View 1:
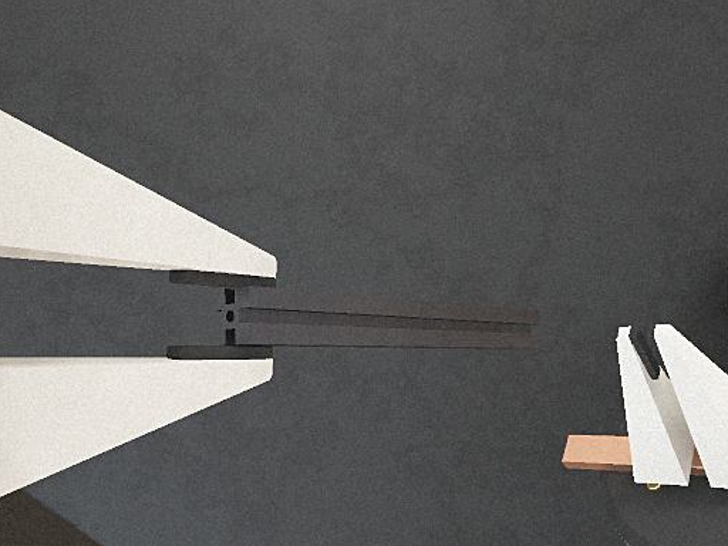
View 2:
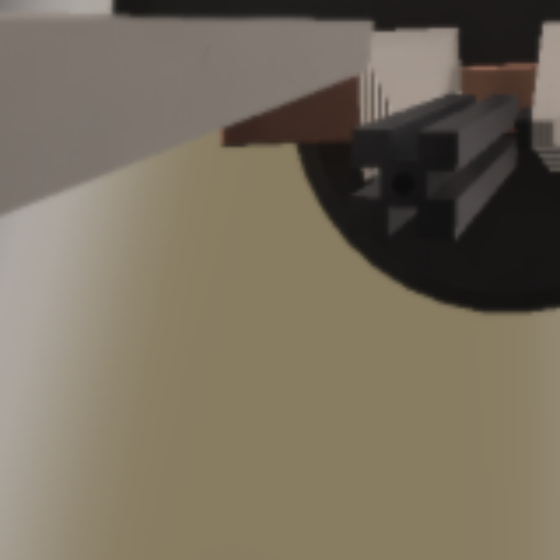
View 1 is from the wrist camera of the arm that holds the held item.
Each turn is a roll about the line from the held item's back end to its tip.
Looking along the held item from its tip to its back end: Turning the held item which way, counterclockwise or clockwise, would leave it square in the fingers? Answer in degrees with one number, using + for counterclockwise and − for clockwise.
+5
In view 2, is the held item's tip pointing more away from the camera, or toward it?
toward
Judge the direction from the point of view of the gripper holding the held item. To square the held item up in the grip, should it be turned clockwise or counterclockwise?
clockwise
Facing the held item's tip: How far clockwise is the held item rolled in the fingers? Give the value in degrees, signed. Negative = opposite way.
+5
